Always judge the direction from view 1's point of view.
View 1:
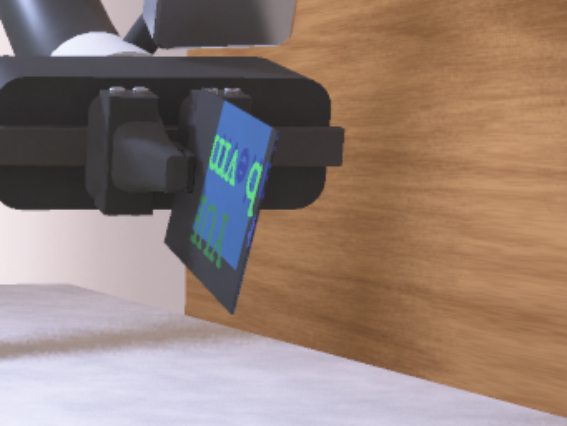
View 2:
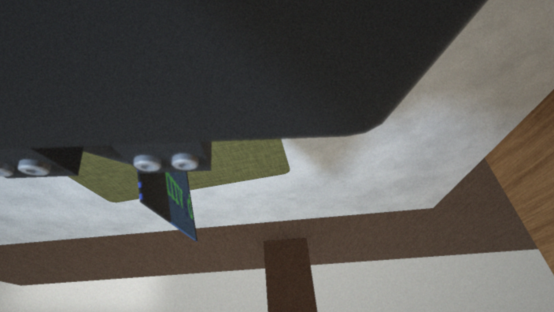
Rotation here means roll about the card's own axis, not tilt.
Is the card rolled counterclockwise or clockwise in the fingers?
Clockwise
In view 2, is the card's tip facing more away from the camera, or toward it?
Away
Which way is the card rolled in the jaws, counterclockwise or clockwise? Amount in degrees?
11 deg clockwise
